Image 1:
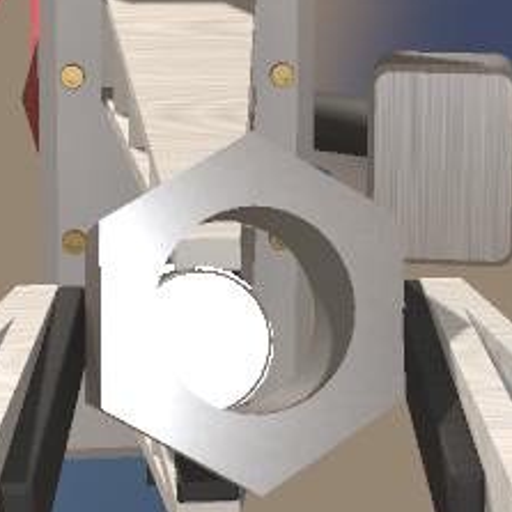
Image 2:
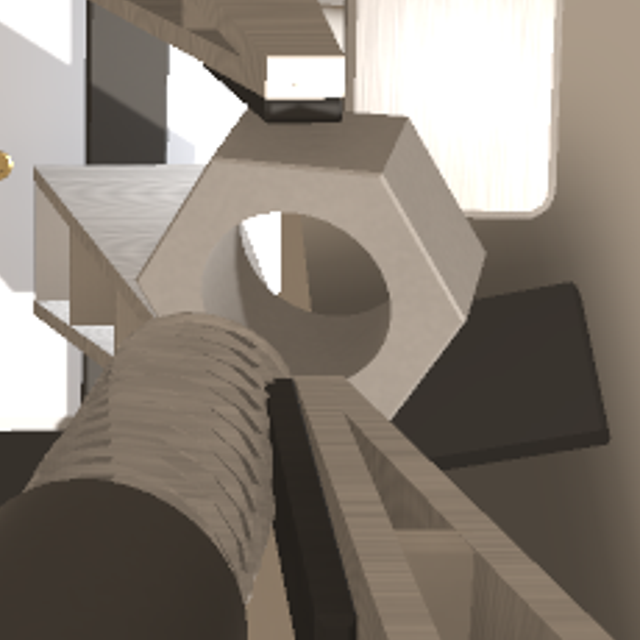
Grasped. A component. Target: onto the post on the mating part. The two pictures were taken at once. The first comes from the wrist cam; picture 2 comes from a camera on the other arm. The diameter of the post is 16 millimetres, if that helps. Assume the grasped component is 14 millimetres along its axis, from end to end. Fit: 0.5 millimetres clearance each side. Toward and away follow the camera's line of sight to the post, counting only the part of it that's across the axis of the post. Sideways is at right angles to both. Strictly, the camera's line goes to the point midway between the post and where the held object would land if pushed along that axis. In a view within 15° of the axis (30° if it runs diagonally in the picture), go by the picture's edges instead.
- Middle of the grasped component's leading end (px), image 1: [225, 313]
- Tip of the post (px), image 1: [200, 342]
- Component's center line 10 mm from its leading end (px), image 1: [247, 310]
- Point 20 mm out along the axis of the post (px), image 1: [208, 360]
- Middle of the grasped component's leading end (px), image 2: [294, 301]
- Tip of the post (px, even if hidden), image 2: [202, 405]
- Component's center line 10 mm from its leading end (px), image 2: [319, 252]
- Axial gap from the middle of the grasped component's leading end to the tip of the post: 20.4 mm
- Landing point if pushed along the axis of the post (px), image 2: [257, 392]
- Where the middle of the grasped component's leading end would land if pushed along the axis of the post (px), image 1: [214, 301]
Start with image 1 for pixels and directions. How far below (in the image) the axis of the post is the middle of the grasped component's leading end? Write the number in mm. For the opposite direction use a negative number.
-4.3
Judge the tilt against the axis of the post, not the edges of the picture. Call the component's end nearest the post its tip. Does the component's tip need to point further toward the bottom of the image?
No
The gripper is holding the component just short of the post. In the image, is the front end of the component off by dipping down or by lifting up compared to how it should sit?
down
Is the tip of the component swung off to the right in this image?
No.
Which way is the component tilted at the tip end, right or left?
Left
